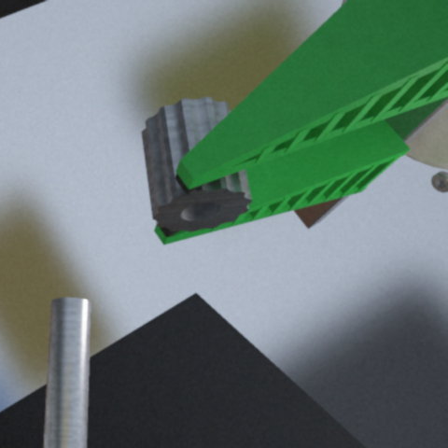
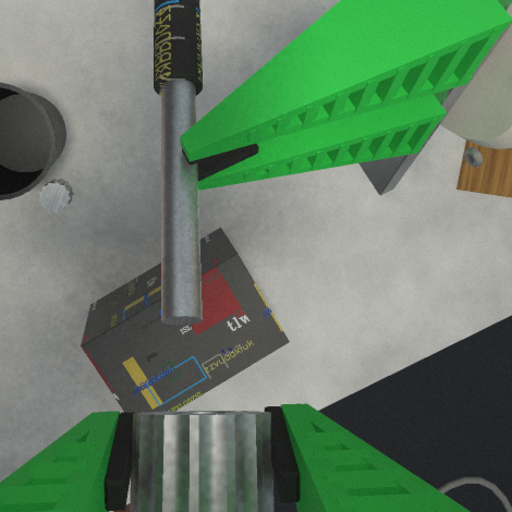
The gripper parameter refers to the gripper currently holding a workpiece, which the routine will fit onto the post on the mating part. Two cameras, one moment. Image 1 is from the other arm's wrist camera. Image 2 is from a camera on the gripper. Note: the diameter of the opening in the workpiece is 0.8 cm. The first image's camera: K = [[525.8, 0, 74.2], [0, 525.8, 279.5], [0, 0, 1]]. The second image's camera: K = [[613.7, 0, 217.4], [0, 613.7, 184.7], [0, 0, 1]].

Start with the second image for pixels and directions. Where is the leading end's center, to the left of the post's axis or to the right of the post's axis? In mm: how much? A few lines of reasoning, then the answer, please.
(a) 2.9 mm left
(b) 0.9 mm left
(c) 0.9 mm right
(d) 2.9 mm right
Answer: Leading end at (202, 412), post at (182, 320)
Gap along the axis ≈ 18.2 mm
Pushed straight on, it lands at (198, 283)
Its miss has a component of 17.2 px right
Scale that way ≈ 5.94 px/mm
Offset = 17.2 / 5.94 = 2.9 mm
=> d
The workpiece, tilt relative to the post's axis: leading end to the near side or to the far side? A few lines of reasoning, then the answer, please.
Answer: If it were straight, the workpiece would be seen about 85° from end-on
It's seen about 92° from end-on
Its rear end leans 92 - 85 = 7° to the far side, so its leading end points to the near side
=> Near side
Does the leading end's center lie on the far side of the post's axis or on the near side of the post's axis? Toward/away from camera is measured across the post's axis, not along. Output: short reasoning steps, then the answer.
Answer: The second image: leading end at (202, 412), post at (182, 320)
The first image: leading end at (201, 212), post at (71, 302)
Let g be the gap along the axis, d the offset away from the second image's camera, and s the offset to the right in the second image
s ≈ 2.9 mm
In the second image it looks 12.5 mm out along the axis: 0.98 g + 0.22 d = 12.5
In the first image it looks 24.6 mm across the axis (right is positive): -1.0 d - 0.03 s = 24.6
Solving: g = 18.3 mm, d = -24.7 mm
=> Near side
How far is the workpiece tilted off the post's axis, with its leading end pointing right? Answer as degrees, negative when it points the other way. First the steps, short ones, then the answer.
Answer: Leading end at (202, 412)
10 mm back along its center line: (202, 492)
If it were straight, that would be at (204, 493)
The difference has a component of 2.2 px left
At about 7.58 px/mm, that's 2.2 / 7.58 = 0.3 mm
Its rear end leans asin(0.3 / 10) = 2° that way, so its leading end points right
=> 2
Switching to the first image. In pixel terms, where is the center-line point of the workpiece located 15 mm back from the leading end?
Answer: (190, 145)
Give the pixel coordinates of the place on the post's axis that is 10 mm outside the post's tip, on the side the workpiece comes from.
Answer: (73, 253)
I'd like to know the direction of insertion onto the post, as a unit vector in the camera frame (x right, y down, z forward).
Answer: [-0.04, 0.96, -0.29]
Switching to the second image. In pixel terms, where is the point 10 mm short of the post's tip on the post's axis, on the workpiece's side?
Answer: (182, 376)
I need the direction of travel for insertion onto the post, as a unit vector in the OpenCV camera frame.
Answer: [-0.04, -0.91, 0.42]
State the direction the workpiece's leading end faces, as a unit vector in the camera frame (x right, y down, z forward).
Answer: [-0.01, -0.95, 0.32]
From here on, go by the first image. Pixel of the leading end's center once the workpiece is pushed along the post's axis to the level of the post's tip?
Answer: (204, 303)
